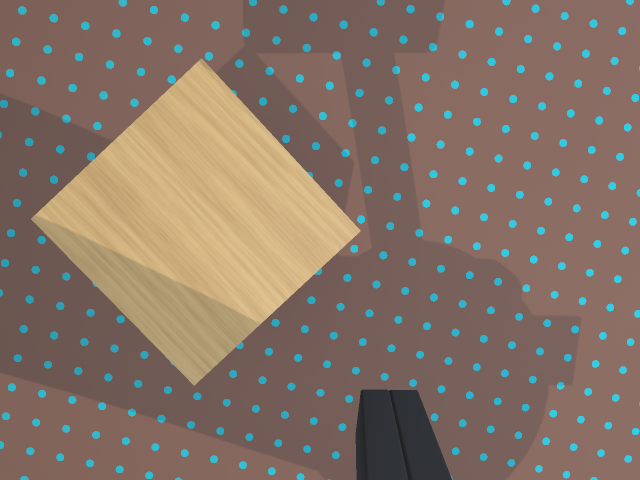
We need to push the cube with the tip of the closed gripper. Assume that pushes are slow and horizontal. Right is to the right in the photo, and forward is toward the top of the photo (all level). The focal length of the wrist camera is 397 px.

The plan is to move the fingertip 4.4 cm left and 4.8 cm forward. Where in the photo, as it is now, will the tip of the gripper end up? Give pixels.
[209, 223]

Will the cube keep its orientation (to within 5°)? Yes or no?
Yes

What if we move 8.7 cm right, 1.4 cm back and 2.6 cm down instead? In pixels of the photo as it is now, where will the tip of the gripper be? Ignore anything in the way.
[631, 410]

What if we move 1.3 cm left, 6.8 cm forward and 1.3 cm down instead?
[331, 154]
